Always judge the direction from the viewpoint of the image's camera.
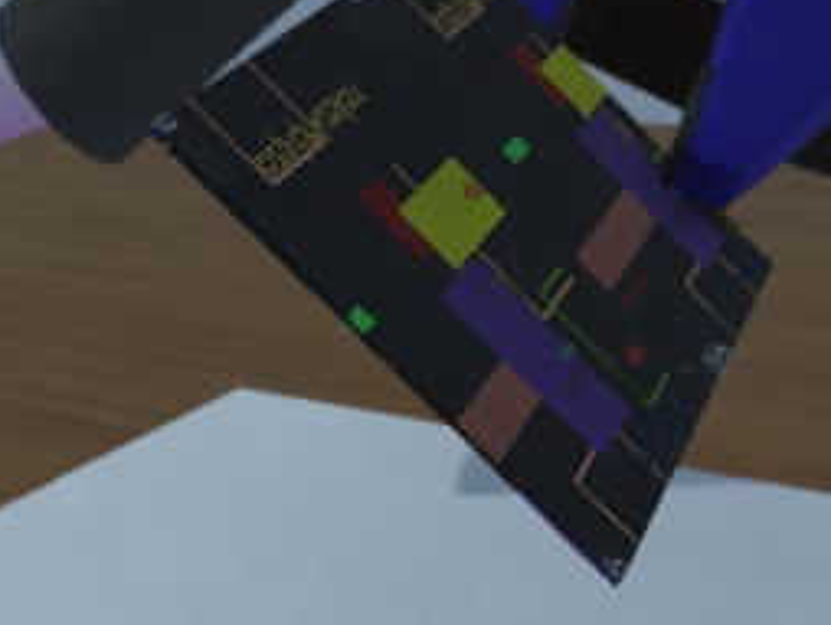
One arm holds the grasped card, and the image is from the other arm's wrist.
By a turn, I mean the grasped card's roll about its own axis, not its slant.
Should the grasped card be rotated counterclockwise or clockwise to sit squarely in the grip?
Counterclockwise
